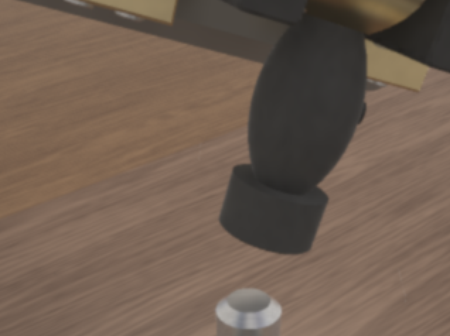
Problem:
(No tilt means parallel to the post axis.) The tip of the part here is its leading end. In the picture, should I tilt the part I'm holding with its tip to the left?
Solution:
No
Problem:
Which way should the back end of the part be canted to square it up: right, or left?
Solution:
It should be canted left.
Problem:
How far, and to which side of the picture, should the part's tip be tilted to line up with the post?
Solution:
16° to the right
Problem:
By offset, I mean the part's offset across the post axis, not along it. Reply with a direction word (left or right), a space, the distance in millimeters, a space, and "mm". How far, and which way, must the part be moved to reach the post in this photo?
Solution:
left 2 mm
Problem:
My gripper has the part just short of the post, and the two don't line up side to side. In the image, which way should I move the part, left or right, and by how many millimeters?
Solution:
Left, 2 mm
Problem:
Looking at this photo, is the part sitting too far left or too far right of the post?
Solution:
It's sitting too far right.
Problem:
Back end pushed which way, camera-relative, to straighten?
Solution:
Toward the camera.
